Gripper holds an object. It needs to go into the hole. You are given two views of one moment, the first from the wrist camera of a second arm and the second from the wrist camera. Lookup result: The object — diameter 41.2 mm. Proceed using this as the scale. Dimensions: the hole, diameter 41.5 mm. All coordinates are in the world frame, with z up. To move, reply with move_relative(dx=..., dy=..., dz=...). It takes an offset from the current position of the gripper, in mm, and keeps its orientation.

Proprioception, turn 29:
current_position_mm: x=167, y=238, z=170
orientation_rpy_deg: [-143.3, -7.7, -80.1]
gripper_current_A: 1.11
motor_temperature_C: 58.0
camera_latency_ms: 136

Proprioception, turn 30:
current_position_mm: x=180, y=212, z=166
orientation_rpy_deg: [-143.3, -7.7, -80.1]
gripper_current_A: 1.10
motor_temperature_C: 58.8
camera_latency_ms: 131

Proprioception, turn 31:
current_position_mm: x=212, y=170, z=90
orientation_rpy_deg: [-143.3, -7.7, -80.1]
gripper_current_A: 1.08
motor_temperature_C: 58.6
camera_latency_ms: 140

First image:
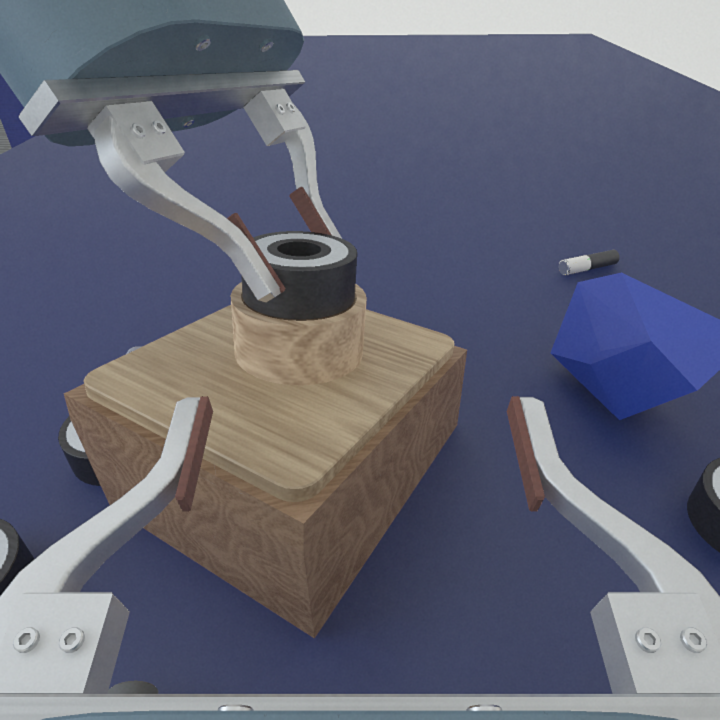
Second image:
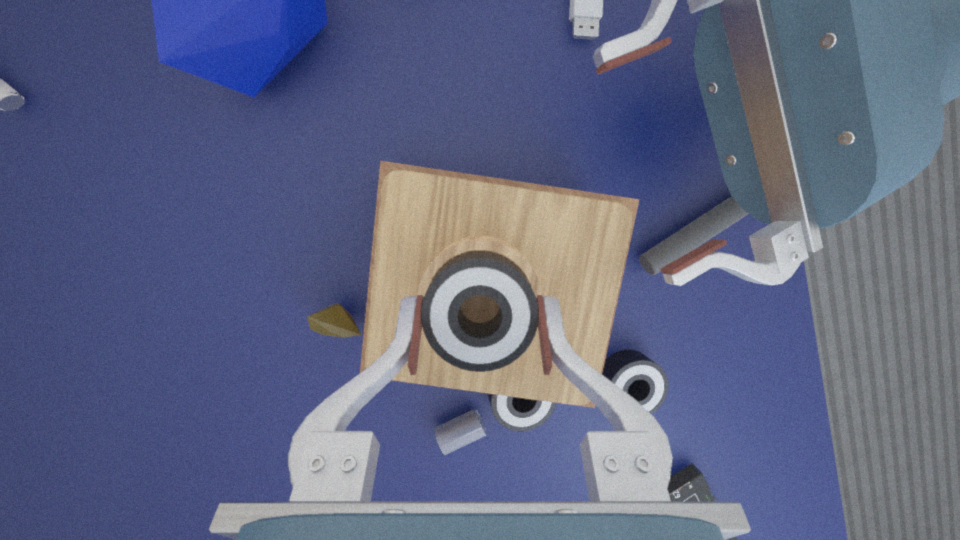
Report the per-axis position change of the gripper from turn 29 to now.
x=45, y=-68, z=-80
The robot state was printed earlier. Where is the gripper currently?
x=212, y=170, z=90
